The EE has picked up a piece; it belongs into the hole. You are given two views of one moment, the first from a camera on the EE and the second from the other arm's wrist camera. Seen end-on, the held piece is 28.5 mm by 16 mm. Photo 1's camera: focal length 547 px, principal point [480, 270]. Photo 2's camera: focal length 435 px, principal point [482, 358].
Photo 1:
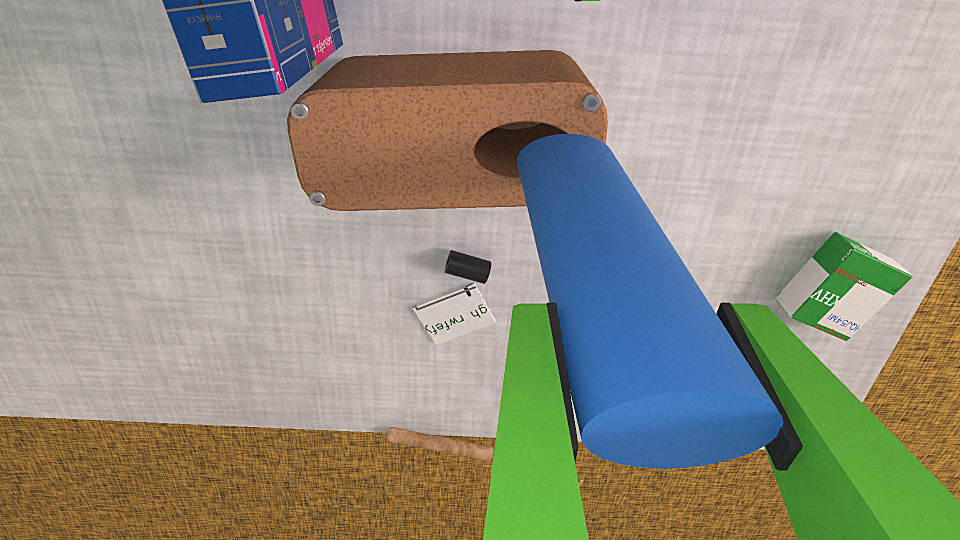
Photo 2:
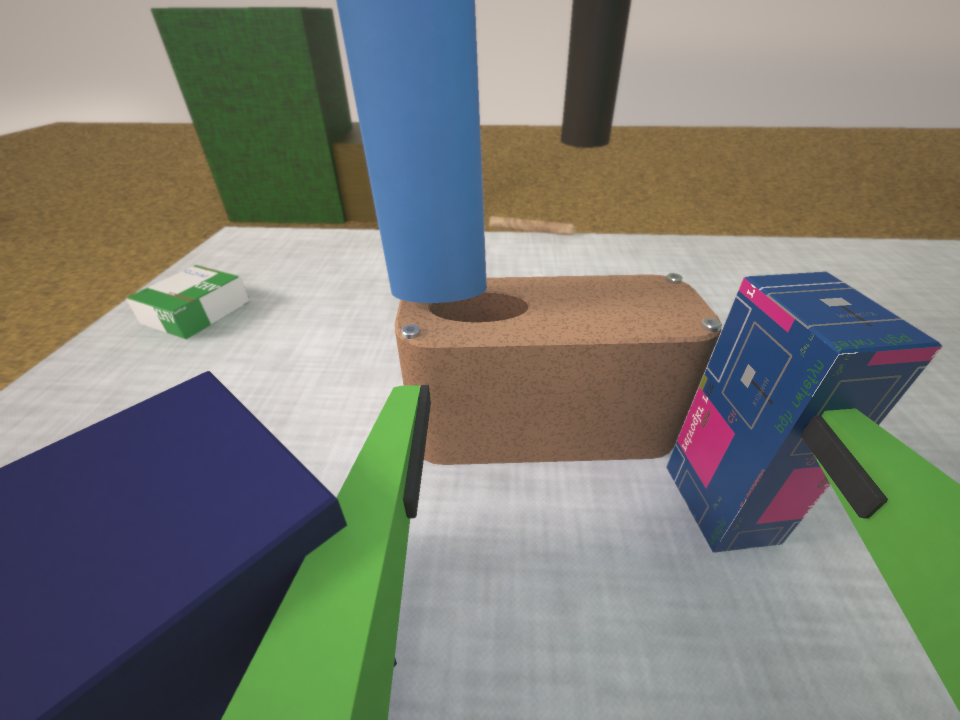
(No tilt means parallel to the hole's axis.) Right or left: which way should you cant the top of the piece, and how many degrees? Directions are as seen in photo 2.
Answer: Right, 2 degrees

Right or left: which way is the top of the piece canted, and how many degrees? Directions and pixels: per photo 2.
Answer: Left, 2 degrees

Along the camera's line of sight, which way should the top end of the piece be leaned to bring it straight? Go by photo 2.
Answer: Toward the camera

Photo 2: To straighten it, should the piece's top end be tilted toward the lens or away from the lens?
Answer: Toward the lens, 2 degrees.

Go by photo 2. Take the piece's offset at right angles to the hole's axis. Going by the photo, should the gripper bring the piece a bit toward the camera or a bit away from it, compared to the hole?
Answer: A bit toward the camera, 2 mm.

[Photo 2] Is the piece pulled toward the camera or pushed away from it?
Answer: pushed

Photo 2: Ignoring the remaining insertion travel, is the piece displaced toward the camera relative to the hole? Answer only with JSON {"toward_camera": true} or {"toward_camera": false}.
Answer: {"toward_camera": false}

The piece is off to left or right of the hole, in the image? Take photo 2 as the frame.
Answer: Left

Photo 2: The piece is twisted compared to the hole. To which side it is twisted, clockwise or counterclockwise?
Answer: Clockwise

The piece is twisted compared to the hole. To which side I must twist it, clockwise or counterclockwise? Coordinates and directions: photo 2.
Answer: Counterclockwise

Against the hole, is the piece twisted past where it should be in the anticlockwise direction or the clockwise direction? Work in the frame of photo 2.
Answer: clockwise
